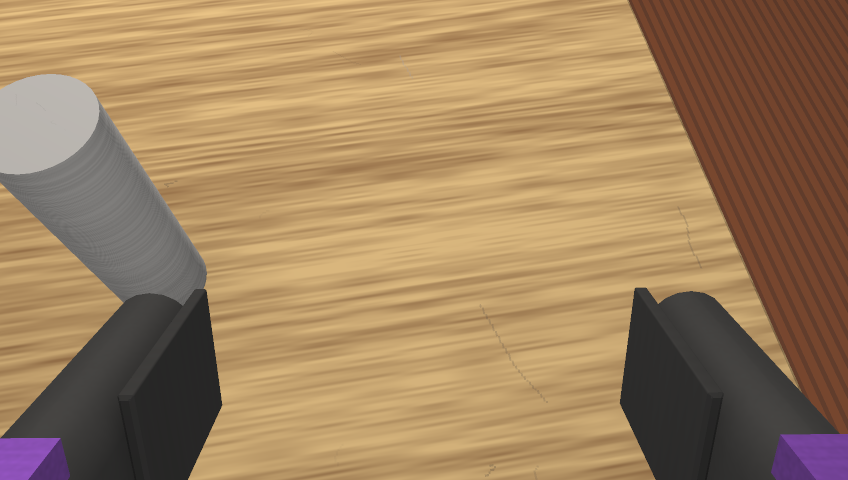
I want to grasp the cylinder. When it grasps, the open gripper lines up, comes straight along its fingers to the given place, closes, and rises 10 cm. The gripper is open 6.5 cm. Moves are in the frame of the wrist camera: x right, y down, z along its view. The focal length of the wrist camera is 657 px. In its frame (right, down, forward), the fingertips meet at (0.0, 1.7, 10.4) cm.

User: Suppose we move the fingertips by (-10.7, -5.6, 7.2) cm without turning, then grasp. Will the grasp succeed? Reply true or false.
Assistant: true

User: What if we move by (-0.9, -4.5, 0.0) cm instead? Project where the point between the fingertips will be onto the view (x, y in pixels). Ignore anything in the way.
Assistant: (365, 66)

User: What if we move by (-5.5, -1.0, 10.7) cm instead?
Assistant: (250, 261)
